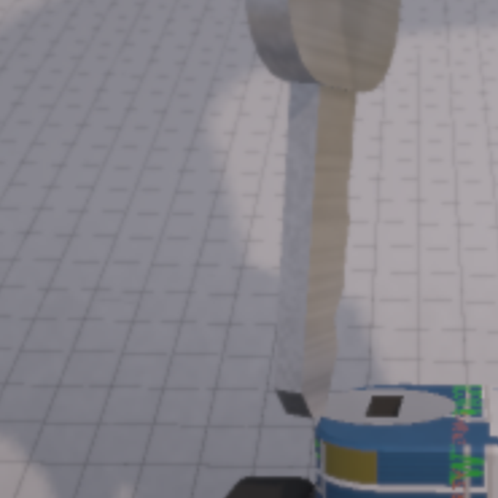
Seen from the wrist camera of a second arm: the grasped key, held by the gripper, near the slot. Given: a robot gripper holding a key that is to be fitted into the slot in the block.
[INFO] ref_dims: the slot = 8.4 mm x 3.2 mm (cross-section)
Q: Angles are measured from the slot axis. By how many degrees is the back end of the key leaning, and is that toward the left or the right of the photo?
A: 4°, toward the right.
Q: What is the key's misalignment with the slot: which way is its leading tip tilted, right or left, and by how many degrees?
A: Left, 4 degrees
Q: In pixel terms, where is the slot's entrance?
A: [384, 406]
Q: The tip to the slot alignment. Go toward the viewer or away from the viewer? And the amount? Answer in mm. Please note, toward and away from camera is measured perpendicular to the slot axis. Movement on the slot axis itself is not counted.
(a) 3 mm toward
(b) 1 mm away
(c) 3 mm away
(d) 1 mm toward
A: c
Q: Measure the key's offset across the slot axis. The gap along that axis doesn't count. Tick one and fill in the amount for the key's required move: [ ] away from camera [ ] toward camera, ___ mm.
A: Away from camera, 3 mm
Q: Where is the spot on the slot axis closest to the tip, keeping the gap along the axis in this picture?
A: [384, 403]
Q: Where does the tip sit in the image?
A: [306, 413]
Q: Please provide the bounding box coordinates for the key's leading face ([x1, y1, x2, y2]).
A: [286, 408, 325, 418]
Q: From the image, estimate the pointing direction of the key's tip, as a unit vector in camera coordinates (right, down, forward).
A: [-0.09, 0.98, 0.18]
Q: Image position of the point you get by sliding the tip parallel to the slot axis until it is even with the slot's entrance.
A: [306, 416]
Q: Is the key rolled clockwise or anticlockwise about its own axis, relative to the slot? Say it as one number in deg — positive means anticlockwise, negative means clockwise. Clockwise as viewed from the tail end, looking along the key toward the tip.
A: -18
